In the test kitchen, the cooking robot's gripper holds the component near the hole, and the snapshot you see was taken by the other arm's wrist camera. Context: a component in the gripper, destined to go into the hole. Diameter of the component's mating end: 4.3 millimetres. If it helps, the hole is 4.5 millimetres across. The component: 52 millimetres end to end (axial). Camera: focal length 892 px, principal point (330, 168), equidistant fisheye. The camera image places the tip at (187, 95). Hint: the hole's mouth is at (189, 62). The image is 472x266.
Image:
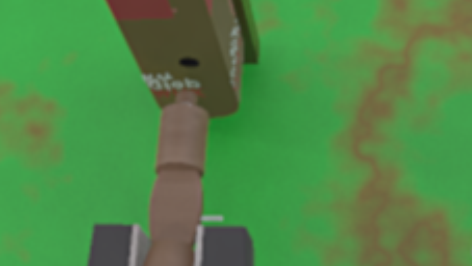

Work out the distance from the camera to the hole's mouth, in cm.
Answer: 18.6 cm
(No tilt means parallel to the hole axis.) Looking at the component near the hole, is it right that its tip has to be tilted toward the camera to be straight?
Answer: Yes
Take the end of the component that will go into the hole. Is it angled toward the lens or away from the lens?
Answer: Away from the lens
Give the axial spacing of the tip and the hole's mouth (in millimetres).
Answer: 8.3 mm
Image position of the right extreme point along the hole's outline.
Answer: (200, 63)
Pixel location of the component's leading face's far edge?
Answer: (186, 100)
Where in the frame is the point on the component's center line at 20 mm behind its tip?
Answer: (178, 185)
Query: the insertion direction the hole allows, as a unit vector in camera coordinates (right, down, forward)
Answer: [0.02, -0.92, 0.38]
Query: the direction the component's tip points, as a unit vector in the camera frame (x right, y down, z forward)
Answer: [0.01, -0.90, 0.43]
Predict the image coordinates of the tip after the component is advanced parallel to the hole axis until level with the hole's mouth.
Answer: (190, 59)
